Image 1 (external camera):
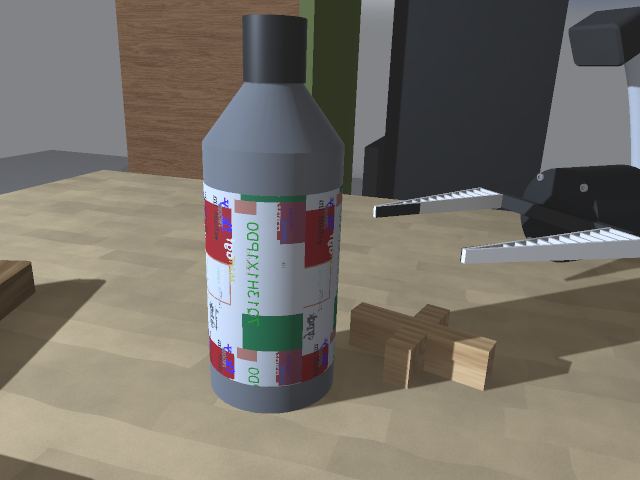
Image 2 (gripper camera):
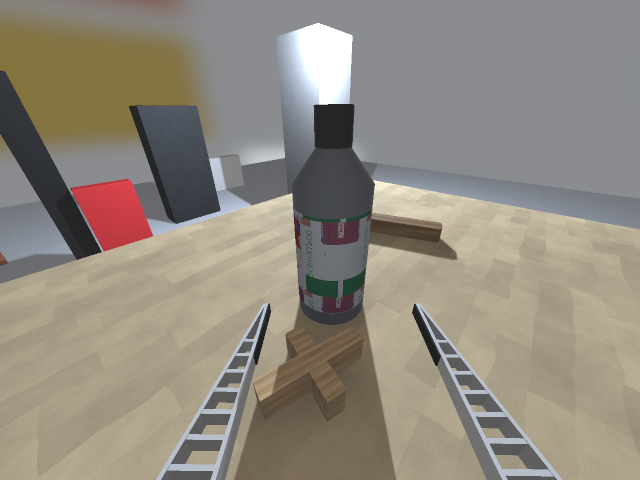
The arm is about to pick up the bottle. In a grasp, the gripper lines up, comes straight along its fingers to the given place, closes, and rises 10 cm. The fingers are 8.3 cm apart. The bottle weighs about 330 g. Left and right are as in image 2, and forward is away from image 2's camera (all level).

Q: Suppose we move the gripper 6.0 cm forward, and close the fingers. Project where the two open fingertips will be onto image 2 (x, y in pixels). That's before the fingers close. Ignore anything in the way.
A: (284, 253) and (386, 253)

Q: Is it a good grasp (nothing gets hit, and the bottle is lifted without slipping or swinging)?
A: No

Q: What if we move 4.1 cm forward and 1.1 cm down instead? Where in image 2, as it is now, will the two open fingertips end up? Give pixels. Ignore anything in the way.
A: (282, 278) and (391, 278)

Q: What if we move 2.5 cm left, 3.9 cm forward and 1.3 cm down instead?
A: (248, 283) and (358, 283)

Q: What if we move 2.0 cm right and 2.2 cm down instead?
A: (306, 333) and (438, 333)

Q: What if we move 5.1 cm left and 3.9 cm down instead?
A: (200, 351) and (324, 352)
